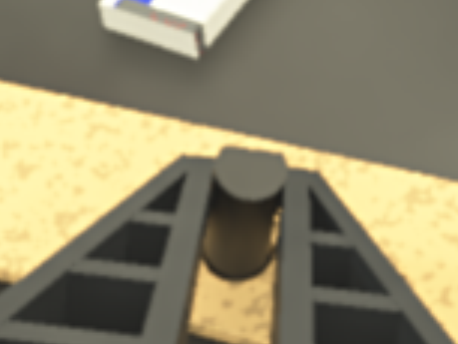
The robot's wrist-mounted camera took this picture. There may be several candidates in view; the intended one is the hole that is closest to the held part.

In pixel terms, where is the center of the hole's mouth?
(238, 252)

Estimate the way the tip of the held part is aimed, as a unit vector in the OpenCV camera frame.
[-0.08, 0.54, 0.83]

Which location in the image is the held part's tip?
(237, 246)

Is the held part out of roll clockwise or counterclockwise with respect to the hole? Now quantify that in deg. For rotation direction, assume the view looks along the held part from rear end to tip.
14 degrees counterclockwise

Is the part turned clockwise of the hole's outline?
No.

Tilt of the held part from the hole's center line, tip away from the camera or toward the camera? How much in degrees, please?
16 degrees away

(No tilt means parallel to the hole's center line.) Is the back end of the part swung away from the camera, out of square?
No

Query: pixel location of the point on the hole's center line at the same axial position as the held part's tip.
(237, 246)

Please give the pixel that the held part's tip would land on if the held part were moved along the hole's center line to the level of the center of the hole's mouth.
(238, 252)

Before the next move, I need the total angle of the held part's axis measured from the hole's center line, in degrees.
17
